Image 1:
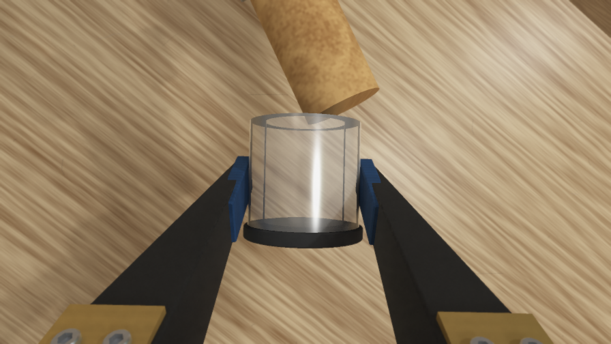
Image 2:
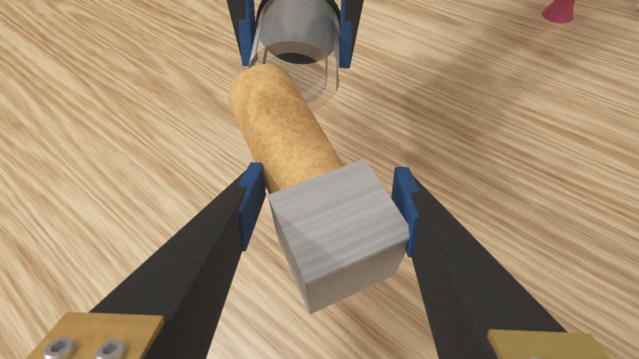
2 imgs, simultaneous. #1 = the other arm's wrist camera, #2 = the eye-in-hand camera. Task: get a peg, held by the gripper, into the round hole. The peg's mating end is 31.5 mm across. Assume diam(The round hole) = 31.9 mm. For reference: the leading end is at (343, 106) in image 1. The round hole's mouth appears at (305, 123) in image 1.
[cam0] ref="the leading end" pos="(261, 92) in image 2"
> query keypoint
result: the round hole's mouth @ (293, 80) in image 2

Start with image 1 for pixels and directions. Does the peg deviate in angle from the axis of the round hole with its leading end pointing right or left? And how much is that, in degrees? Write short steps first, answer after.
Leading end at (343, 106)
30 mm back along its center line: (311, 39)
If it were straight, that would be at (344, 33)
The difference has a component of 32.9 px left
At about 2.48 px/mm, that's 32.9 / 2.48 = 13.3 mm
Its tail end leans asin(13.3 / 30) = 26° that way, so its leading end points right
Answer: Right, 26°
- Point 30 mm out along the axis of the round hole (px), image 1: (307, 48)
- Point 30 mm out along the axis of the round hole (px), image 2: (288, 127)
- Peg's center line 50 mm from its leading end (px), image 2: (302, 171)
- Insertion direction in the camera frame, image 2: [0.03, -0.83, 0.55]
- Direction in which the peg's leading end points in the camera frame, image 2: [-0.41, -0.76, 0.50]
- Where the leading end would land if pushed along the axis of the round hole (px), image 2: (262, 82)
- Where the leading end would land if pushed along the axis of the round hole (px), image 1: (342, 124)

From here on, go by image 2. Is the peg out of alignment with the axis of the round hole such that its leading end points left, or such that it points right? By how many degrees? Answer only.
Left, 26°

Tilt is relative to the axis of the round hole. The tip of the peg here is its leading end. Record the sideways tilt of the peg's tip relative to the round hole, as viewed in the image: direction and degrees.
Left, 26°
